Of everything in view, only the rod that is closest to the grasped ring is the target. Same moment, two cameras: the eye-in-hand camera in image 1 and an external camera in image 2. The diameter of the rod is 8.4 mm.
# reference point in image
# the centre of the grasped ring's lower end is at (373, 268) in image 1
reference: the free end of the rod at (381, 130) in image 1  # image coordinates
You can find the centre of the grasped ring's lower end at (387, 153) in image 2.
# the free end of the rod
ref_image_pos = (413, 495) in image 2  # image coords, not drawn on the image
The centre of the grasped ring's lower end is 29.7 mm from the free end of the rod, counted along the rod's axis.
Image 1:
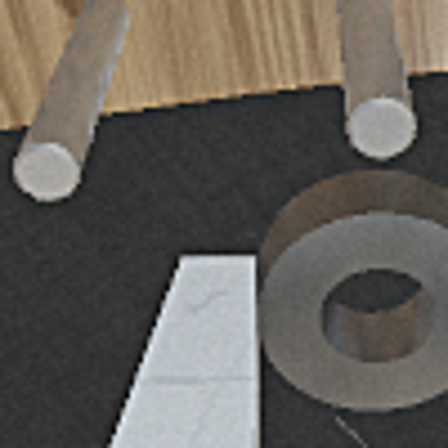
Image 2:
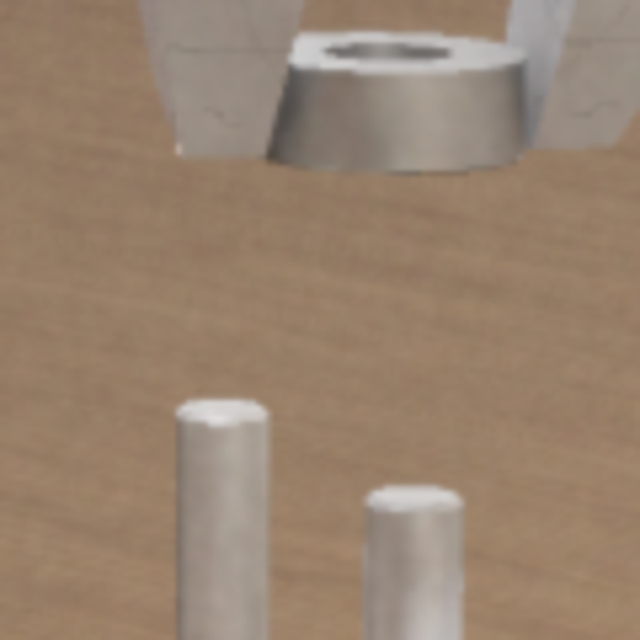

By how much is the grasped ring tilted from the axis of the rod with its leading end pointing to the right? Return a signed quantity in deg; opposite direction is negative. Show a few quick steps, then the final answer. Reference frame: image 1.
Leading end at (373, 268)
10 mm back along its center line: (378, 325)
If it were straight, that would be at (378, 325)
The difference has a component of 0.0 px to the right
At about 10.53 px/mm, that's 0.0 / 10.53 = 0.0 mm
Its back end leans asin(0.0 / 10) = 0° that way
Answer: 0
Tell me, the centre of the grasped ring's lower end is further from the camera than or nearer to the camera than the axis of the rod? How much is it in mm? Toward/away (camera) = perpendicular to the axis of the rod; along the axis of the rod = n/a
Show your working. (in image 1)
Image 1: leading end at (373, 268), rod at (381, 130)
Image 2: leading end at (387, 153), rod at (413, 495)
Let g be the gap along the axis, d the offset away from image 1's camera, and s the offset to the right in image 1
s ≈ -2.8 mm
In image 1 it looks 13.7 mm out along the axis: 0.45 g + 0.89 d + 0.02 s = 13.7
In image 2 it looks 28.9 mm out along the axis: 0.98 g - 0.18 d + 0.08 s = 28.9
Solving: g = 29.8 mm, d = 0.4 mm
Answer: 0.4 mm further
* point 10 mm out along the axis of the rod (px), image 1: (387, 169)
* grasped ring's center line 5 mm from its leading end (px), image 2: (387, 95)
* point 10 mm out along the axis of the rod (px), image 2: (414, 380)
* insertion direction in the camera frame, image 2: [-0.04, 0.97, 0.23]
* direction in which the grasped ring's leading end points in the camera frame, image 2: [-0.04, 0.97, 0.23]
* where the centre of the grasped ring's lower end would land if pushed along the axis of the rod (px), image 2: (385, 498)
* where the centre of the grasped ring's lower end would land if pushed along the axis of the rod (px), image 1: (359, 135)
